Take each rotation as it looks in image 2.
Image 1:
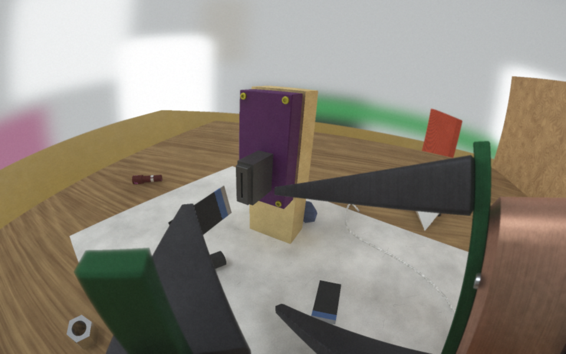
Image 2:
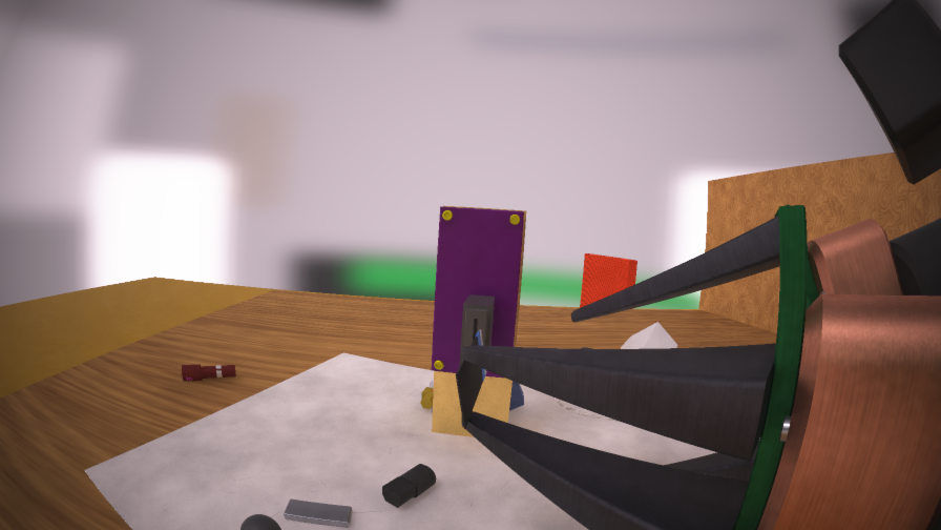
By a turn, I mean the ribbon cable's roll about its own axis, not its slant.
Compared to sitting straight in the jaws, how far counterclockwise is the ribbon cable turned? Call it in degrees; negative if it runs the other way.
6
